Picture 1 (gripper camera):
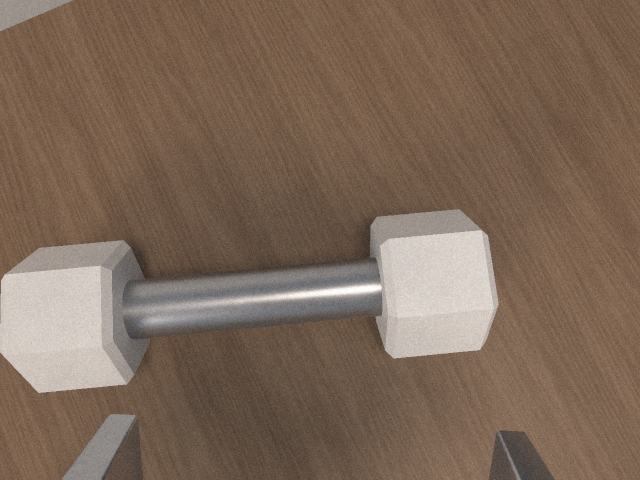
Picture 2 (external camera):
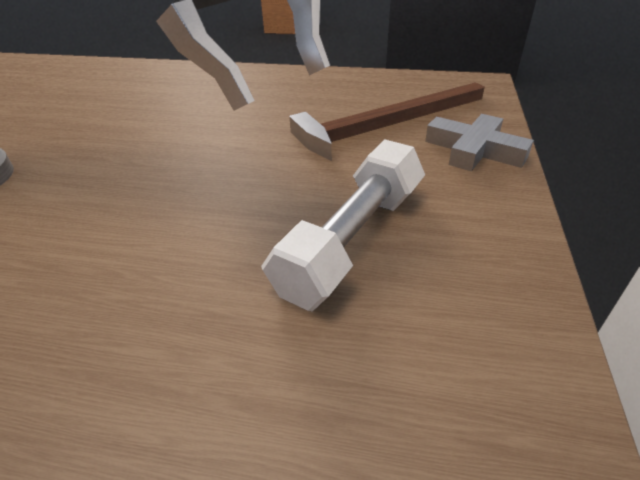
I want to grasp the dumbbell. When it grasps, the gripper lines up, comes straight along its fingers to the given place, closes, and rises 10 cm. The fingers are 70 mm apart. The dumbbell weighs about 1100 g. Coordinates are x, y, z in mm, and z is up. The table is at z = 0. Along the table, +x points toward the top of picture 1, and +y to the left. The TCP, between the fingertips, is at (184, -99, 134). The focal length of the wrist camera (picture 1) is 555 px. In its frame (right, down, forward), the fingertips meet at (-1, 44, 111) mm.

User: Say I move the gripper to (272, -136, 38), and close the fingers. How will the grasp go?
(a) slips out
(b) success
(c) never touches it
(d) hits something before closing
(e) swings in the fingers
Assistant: c

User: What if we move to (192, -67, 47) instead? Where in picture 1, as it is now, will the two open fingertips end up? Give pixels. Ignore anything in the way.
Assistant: (129, 385) and (325, 393)
